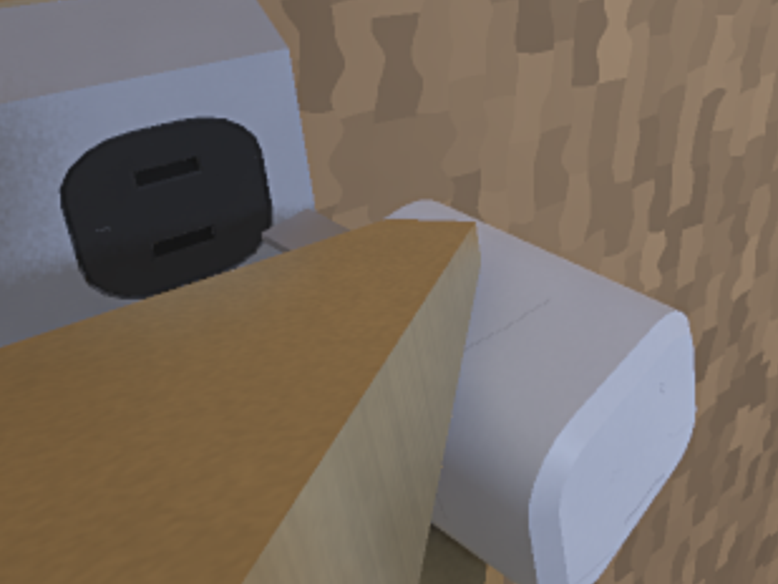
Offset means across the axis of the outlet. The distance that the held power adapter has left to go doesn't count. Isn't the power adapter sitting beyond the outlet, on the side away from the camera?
Yes
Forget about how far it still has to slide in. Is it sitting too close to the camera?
No
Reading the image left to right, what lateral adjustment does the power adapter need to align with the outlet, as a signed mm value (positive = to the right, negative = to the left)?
-11.0 mm
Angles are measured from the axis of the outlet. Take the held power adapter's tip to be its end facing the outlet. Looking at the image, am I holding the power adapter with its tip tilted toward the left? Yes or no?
Yes
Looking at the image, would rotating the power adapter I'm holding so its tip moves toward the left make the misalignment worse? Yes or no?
Yes
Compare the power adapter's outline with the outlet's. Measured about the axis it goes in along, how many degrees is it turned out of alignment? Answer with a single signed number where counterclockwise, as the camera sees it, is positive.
+3 degrees
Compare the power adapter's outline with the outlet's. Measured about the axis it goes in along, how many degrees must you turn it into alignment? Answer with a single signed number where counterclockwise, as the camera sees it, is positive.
-3 degrees
